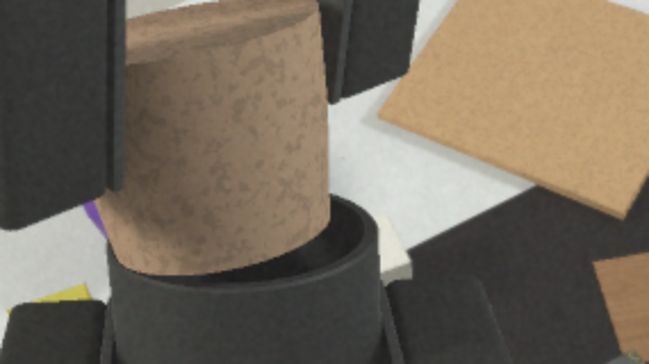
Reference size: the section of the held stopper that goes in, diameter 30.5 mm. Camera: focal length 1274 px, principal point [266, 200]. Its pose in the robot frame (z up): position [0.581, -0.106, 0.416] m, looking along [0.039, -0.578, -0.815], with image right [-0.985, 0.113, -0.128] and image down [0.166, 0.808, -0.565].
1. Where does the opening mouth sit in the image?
[242, 231]
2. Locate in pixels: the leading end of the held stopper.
[222, 231]
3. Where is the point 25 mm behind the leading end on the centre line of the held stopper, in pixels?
[183, 33]
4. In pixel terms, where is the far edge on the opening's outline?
[238, 188]
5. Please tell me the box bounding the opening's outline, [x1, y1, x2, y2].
[119, 188, 364, 283]
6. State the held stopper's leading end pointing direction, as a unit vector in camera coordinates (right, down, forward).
[0.17, 0.93, 0.31]
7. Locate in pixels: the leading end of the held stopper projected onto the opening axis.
[241, 216]
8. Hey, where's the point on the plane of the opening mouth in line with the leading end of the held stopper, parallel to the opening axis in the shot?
[223, 247]
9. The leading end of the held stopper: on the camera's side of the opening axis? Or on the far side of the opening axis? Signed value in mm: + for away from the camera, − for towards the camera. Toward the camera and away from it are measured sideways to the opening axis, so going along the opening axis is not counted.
-4.7
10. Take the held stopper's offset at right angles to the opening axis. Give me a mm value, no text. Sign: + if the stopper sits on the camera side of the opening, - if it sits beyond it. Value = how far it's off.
4.7
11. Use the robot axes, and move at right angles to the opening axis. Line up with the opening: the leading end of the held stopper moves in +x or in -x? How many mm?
-x, 2.3 mm
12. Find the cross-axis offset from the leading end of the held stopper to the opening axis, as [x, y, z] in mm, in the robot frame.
[-2.3, -3.8, -2.9]
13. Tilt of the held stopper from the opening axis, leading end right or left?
Right
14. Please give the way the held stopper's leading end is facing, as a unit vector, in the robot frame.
[0.00, 0.59, -0.81]
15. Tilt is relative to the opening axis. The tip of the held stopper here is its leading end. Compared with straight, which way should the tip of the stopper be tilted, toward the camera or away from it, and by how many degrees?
Away from the camera, 3°
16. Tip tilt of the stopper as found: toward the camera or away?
As found, the tip is tilted 3° toward the camera.
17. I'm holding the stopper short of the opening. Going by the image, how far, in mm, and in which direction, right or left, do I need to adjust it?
2.4 mm, right
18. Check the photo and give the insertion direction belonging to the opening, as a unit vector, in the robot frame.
[0.12, 0.55, -0.83]
